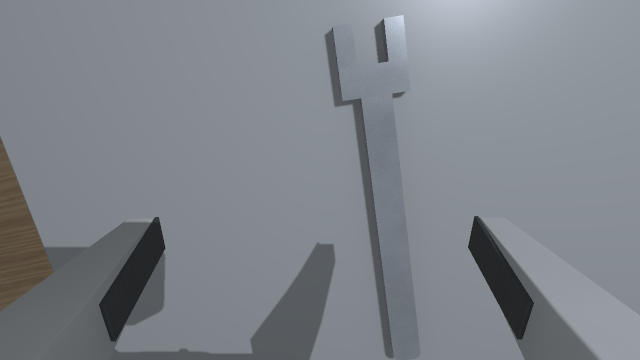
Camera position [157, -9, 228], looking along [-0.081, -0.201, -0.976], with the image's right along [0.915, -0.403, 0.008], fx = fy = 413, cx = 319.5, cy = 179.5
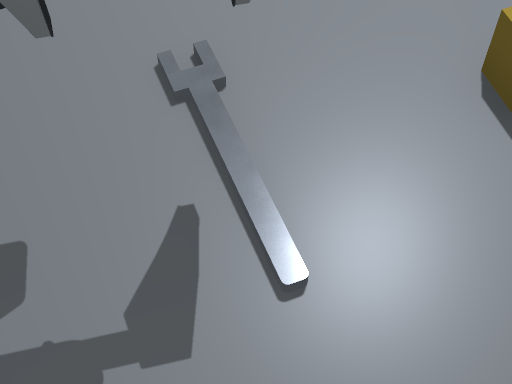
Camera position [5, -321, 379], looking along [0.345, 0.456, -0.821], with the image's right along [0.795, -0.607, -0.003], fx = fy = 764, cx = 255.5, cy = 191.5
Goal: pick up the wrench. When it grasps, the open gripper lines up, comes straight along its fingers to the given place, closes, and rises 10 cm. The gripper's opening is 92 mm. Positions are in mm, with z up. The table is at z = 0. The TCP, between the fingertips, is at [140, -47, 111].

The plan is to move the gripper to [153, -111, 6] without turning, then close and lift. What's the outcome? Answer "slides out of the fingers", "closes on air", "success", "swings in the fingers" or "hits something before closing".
success

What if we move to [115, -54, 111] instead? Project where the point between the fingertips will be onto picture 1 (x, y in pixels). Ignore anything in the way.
[251, 283]

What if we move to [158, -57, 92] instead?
[374, 218]

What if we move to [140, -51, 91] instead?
[321, 221]

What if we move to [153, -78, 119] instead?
[399, 315]

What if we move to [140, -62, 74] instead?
[331, 231]

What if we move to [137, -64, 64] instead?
[325, 232]

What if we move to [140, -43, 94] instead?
[310, 203]
